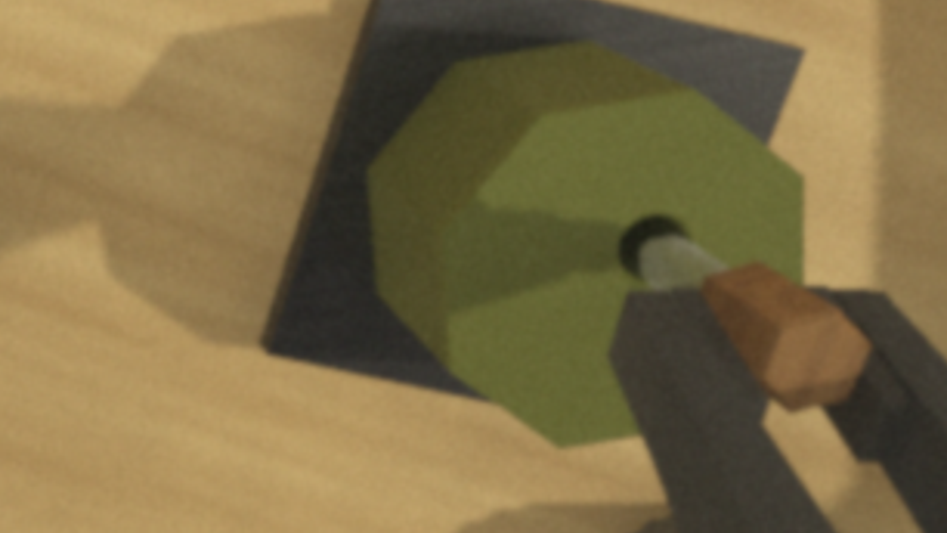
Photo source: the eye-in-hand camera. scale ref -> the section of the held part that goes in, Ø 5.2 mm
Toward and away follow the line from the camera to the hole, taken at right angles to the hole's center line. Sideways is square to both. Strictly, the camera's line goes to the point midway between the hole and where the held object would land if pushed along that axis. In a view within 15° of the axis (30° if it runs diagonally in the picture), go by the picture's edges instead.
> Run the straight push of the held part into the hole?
Yes. It's lined up and straight, so push it straight in.
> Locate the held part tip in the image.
[654, 253]
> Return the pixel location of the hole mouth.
[653, 248]
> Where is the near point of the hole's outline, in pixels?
[626, 230]
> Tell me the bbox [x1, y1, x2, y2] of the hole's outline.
[618, 215, 688, 281]
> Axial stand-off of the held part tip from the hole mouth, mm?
1.2 mm
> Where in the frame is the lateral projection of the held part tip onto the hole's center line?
[658, 252]
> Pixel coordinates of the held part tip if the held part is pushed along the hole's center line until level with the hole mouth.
[648, 249]
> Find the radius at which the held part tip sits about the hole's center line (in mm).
0.4 mm
